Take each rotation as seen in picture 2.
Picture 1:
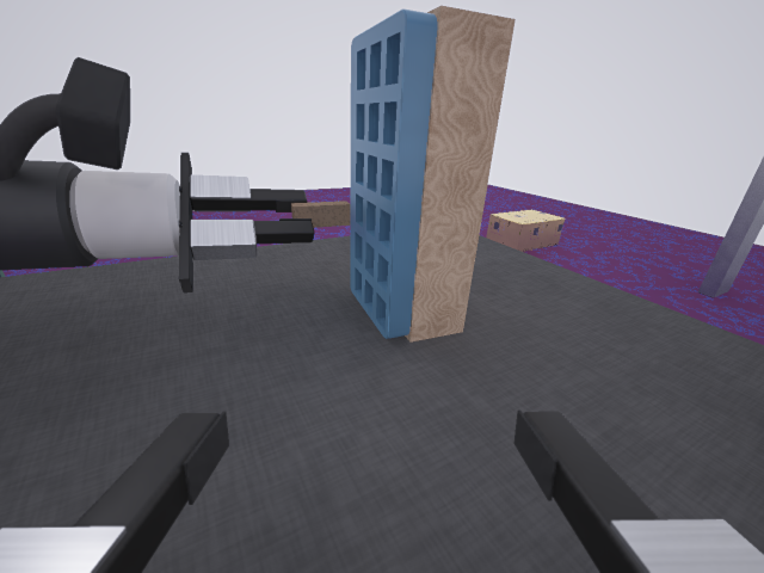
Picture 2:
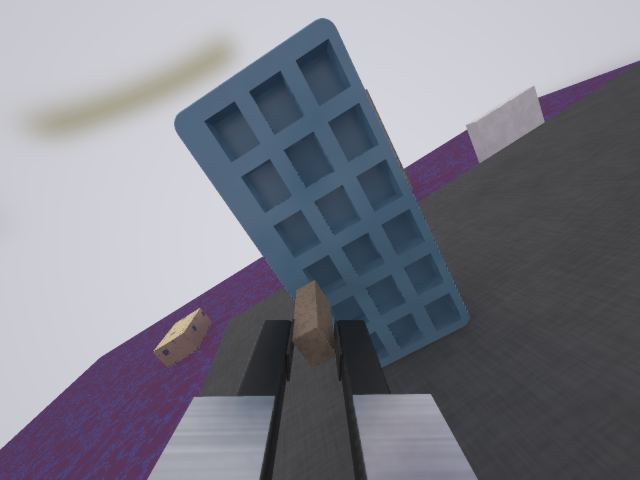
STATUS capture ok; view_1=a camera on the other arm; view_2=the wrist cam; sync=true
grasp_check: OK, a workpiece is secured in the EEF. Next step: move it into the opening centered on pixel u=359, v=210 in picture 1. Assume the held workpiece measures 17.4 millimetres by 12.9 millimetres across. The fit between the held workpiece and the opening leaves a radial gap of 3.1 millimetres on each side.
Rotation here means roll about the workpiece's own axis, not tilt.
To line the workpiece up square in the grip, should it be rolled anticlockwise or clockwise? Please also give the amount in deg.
31° clockwise
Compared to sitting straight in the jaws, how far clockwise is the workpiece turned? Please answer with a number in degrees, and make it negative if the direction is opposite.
-31
